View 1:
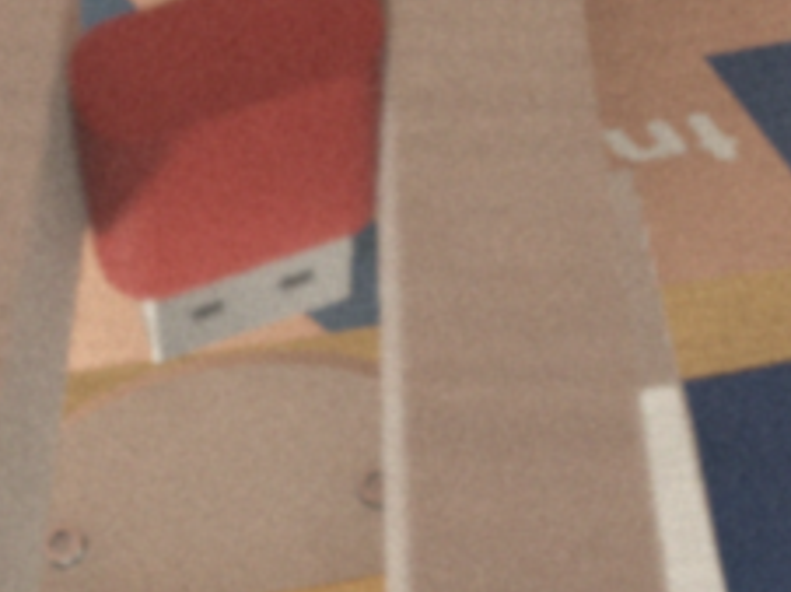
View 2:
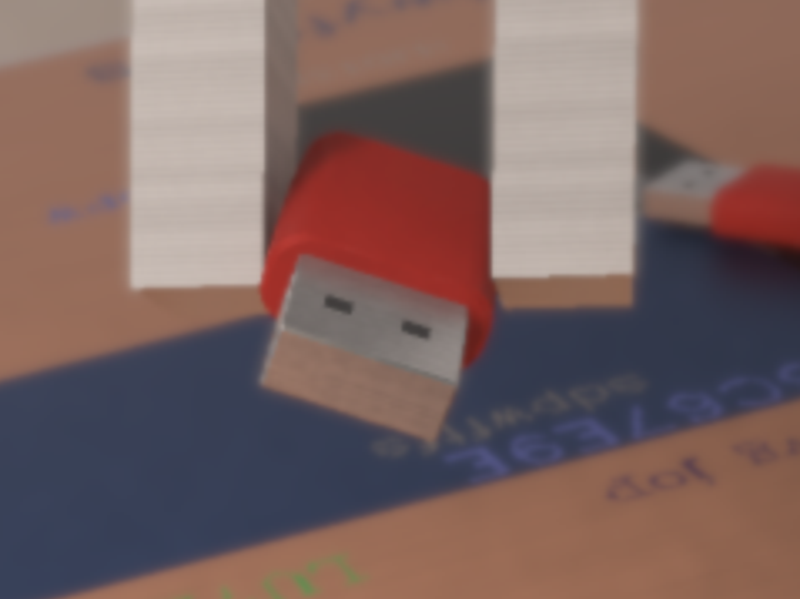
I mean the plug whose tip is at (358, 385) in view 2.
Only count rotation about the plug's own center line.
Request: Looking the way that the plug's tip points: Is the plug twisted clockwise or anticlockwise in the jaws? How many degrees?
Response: anticlockwise, 21°

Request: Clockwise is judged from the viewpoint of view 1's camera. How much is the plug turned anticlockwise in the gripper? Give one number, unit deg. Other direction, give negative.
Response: 21

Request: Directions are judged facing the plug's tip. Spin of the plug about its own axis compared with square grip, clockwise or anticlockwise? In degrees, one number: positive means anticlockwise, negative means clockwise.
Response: -21

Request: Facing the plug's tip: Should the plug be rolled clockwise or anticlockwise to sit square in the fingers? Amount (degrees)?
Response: anticlockwise, 21°
